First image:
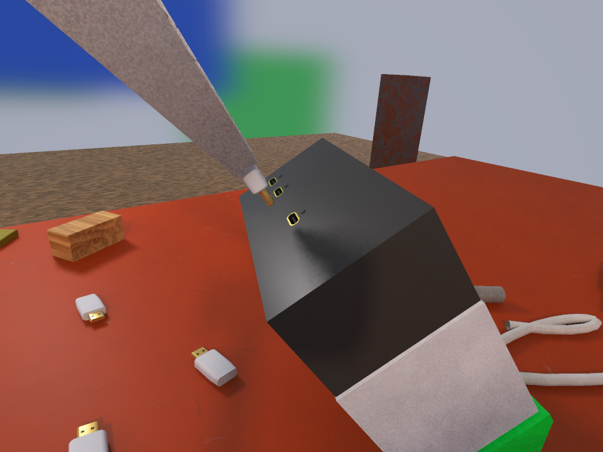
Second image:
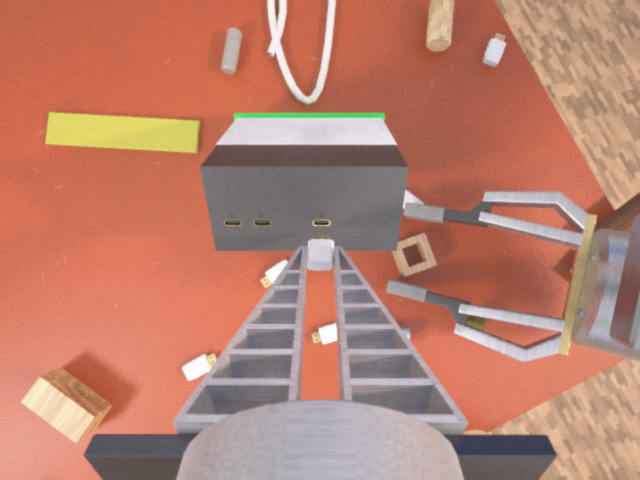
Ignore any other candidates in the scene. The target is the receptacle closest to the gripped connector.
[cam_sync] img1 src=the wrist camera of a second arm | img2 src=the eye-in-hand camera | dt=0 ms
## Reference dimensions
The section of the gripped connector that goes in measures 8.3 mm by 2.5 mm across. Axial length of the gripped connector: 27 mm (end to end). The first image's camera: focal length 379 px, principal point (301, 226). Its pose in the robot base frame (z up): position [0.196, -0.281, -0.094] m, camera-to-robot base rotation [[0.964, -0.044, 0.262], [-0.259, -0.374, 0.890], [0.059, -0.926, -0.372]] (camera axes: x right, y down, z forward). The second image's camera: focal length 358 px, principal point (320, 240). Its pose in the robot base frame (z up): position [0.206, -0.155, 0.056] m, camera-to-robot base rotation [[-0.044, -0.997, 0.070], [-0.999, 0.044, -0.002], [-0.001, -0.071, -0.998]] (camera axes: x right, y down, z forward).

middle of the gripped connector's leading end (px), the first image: (271, 202)
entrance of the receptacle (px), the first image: (293, 218)
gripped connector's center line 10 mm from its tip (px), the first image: (254, 179)
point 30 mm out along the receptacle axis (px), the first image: (243, 151)
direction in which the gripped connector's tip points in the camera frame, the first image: [0.53, 0.75, 0.40]
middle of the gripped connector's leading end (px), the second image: (321, 236)
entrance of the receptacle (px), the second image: (321, 222)
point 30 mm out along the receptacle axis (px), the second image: (321, 253)
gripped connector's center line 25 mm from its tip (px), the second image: (319, 263)
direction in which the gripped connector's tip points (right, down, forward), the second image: [0.04, -0.53, 0.85]
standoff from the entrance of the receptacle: 10 mm
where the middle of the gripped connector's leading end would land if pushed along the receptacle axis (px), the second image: (321, 227)
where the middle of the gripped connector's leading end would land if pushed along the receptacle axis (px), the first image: (286, 223)
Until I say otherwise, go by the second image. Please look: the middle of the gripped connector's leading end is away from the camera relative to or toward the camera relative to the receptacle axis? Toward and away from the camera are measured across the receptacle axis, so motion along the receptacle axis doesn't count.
away
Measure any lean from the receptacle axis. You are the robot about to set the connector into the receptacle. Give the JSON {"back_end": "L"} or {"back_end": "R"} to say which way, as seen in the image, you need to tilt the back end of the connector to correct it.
{"back_end": "R"}
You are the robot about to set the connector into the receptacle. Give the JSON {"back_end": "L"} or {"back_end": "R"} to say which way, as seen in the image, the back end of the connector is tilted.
{"back_end": "L"}
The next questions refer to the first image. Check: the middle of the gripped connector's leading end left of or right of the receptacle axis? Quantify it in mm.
left, 3 mm
